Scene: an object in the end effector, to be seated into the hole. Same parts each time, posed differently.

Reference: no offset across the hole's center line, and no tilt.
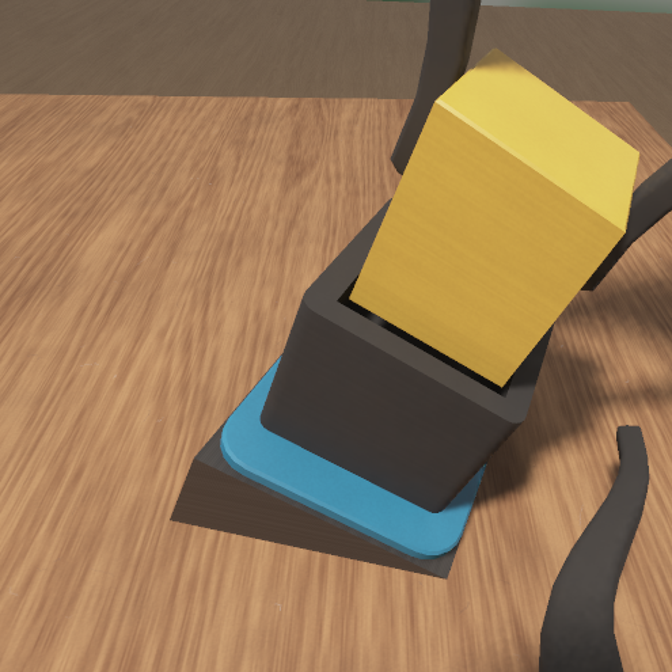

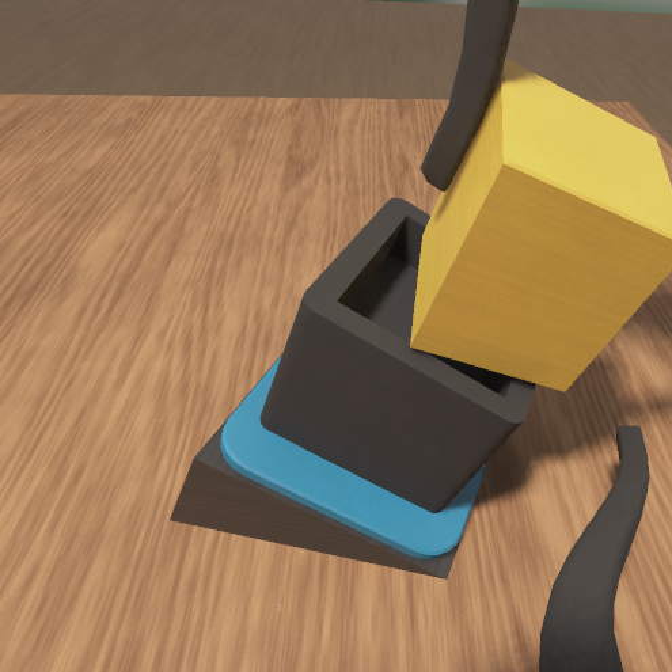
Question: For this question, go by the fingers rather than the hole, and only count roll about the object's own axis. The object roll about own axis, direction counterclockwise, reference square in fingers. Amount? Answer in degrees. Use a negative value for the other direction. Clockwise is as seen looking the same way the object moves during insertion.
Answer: 17.2

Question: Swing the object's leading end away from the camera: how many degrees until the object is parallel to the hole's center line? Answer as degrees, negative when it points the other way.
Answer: -2.6

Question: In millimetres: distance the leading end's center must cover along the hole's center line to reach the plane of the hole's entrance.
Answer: 2.8 mm

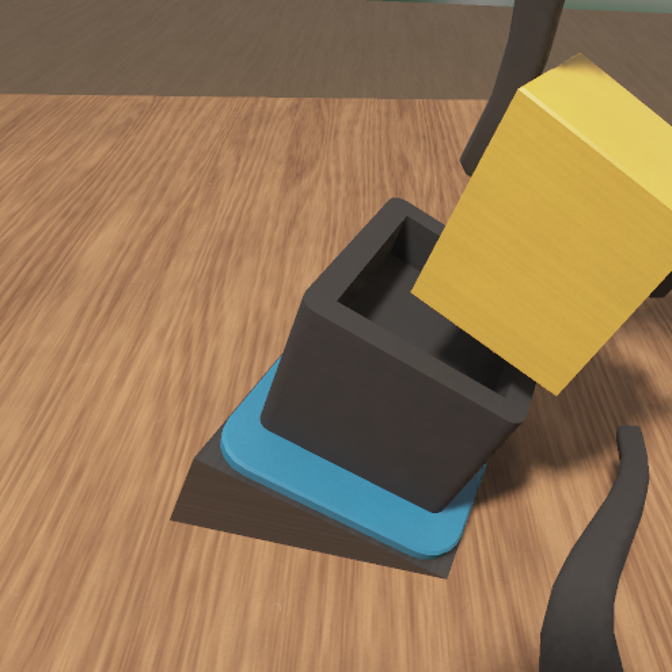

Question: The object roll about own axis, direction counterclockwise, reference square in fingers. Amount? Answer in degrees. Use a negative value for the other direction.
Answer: -6.8

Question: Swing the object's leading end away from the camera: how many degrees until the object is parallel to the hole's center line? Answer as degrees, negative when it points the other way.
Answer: 0.0

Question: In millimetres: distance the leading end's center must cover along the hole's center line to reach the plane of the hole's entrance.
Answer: 9.7 mm

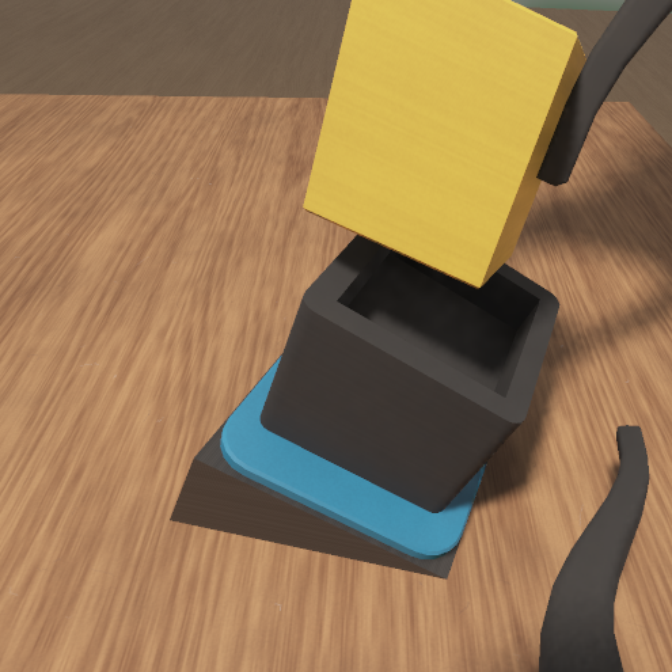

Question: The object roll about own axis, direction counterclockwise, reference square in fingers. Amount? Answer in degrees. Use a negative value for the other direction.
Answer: -5.1

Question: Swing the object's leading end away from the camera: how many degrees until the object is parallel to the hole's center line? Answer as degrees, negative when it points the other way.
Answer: 19.3

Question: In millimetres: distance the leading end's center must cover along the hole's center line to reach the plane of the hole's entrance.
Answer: 11.5 mm

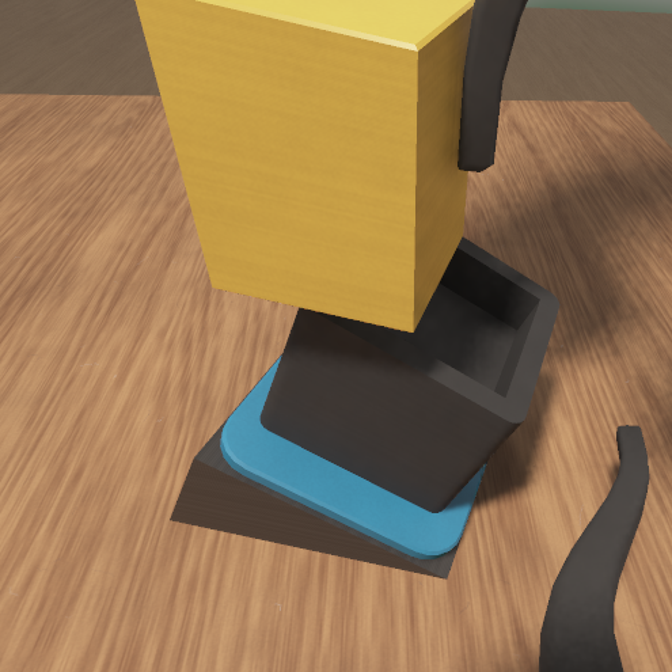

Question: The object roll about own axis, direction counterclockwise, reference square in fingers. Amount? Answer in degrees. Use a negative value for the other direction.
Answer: -16.4

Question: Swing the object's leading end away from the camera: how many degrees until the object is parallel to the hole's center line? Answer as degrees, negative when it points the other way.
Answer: 1.3

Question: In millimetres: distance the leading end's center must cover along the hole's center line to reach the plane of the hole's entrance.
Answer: 7.8 mm

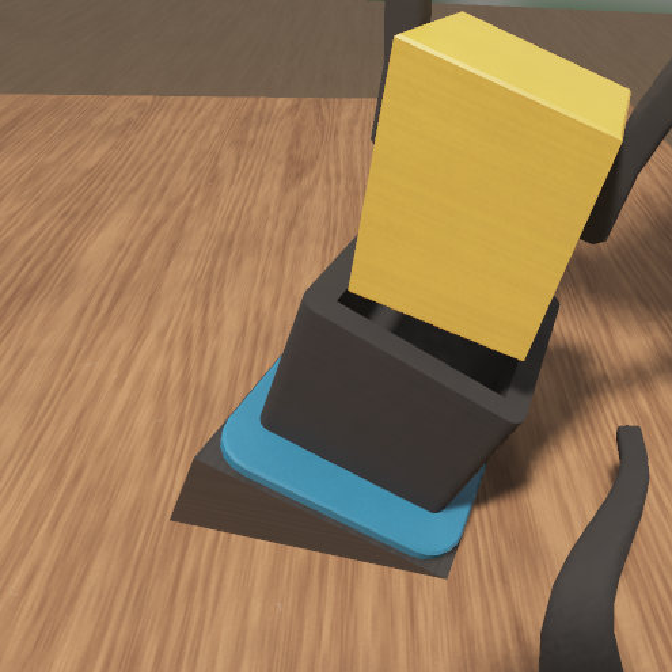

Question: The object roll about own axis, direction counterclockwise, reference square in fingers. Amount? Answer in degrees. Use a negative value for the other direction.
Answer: 0.0

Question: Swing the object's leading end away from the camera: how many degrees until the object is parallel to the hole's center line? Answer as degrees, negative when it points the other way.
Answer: 4.6

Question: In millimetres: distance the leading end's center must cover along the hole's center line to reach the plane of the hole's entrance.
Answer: 9.2 mm
